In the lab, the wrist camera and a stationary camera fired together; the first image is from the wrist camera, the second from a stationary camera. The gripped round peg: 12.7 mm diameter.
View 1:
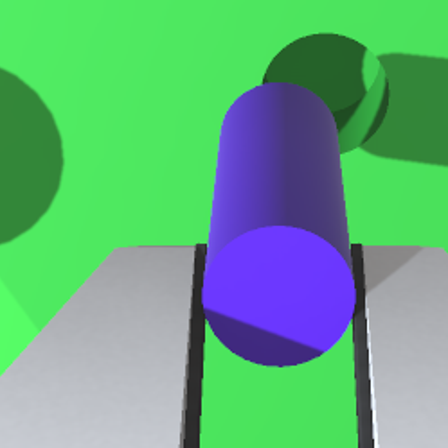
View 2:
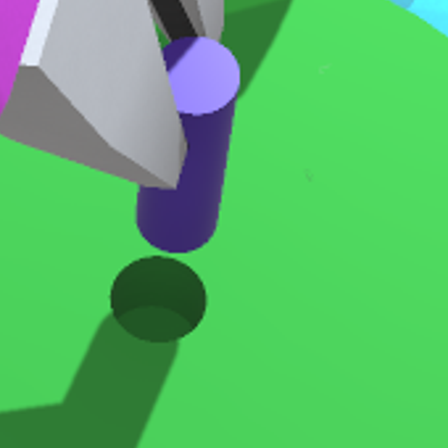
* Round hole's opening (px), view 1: (324, 95)
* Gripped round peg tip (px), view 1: (278, 138)
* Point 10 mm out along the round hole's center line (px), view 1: (327, 120)
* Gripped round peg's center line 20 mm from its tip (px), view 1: (278, 201)
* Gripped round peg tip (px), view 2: (176, 216)
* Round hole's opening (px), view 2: (158, 299)
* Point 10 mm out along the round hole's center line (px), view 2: (162, 270)
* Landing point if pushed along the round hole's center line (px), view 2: (169, 270)
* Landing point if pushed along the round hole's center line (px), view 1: (278, 92)
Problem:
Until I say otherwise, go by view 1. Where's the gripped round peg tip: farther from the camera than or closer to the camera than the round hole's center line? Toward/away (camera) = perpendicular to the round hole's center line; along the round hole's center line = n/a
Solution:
Closer
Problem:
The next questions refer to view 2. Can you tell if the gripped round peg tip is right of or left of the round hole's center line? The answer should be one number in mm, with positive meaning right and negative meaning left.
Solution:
1.1
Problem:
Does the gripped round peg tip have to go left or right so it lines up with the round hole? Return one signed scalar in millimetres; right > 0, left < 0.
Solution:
-1.1
